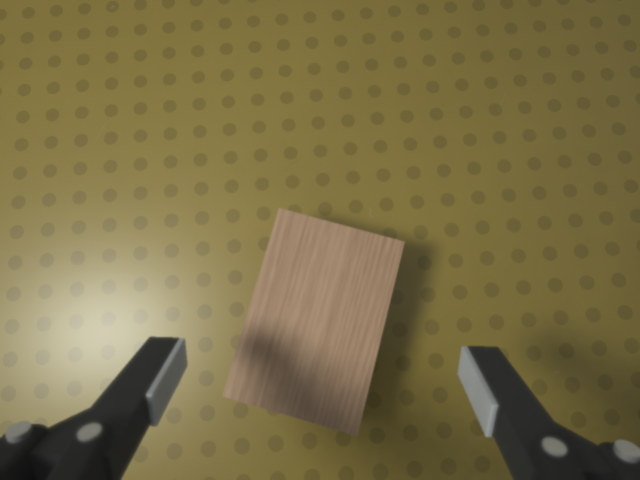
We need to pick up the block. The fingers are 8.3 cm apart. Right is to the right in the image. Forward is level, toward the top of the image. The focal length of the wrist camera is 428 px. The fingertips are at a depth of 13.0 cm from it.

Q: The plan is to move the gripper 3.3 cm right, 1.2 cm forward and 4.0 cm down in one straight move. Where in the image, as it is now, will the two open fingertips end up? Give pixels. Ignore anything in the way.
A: (301, 312) and (509, 318)

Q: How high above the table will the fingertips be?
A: 2.0 cm

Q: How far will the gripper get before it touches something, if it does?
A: About 4.1 cm
